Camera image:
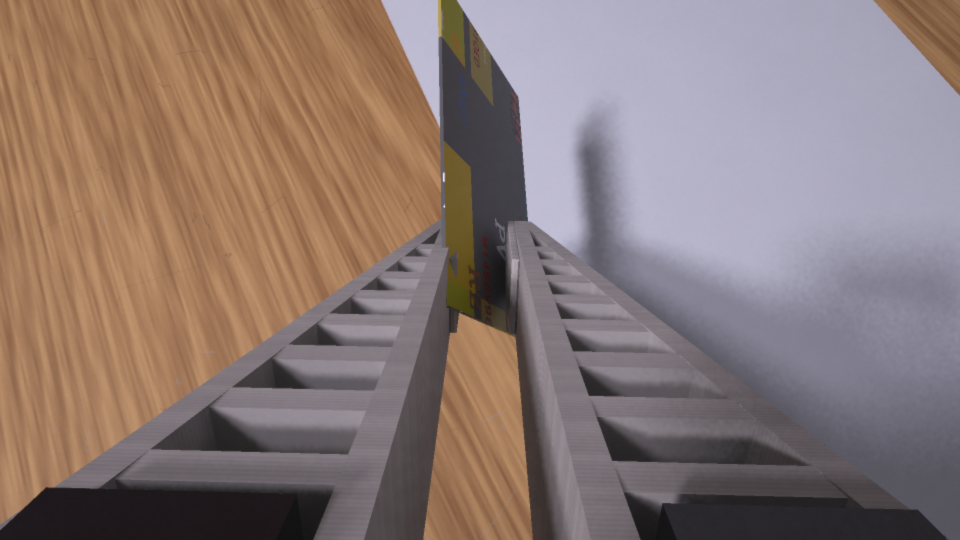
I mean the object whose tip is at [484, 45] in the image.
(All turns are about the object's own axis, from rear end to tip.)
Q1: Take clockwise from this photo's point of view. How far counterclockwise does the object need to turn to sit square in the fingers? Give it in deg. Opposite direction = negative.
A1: -25
